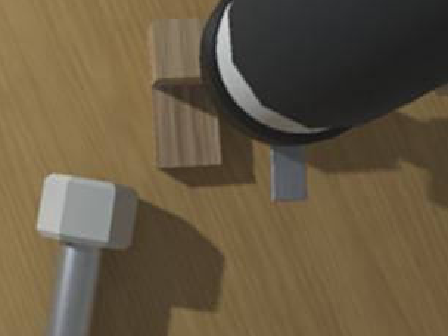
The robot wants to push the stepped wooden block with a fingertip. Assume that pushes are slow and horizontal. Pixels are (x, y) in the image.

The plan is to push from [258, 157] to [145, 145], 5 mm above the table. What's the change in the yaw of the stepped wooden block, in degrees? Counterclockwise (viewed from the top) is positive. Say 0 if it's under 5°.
-53
